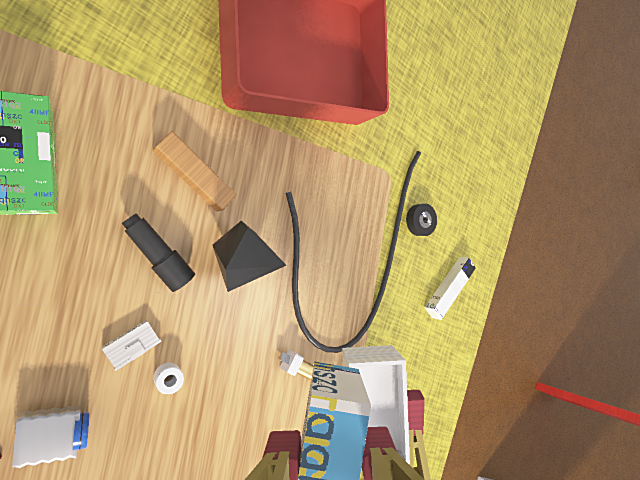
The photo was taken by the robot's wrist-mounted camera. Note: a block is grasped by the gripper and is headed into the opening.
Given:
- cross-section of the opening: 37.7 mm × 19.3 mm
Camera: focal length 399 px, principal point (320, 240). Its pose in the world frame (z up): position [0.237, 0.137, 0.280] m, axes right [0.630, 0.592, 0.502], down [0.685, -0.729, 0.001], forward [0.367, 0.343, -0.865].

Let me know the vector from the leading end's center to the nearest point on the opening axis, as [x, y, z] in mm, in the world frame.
[17.5, 8.7, 9.3]
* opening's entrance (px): (379, 414)

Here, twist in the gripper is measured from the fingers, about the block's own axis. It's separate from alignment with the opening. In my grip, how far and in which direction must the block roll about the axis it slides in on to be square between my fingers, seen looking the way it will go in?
12° counterclockwise

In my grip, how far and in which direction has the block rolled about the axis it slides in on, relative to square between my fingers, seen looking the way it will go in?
12° clockwise
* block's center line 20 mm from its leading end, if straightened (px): (334, 442)

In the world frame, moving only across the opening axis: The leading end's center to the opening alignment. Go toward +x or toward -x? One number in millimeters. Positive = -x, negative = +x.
-17.5

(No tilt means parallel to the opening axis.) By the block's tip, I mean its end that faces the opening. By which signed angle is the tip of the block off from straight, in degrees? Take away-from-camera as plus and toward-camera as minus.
+4°

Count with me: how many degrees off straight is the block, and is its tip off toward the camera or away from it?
4 degrees, away from the camera.
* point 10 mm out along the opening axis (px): (385, 426)
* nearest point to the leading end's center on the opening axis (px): (386, 427)

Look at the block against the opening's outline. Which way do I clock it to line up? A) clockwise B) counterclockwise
B
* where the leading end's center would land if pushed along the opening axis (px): (326, 401)

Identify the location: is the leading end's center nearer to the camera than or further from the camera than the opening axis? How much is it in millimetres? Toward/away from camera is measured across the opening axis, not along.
nearer, 12.2 mm

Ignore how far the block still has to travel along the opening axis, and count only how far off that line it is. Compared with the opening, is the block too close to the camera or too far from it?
Too close
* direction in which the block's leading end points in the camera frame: [0.00, 0.06, 1.00]
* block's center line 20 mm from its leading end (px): (329, 438)

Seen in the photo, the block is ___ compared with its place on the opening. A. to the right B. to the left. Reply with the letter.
B

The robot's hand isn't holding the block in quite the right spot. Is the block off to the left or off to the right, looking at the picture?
It's off to the left.

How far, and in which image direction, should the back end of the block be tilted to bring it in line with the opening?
3° to the right

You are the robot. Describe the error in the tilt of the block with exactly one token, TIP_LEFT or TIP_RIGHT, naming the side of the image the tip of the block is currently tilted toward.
TIP_RIGHT

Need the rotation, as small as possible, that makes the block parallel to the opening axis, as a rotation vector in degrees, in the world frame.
[0, 5, 2]
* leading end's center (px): (328, 413)
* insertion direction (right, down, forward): [-0.06, 0.00, 1.00]
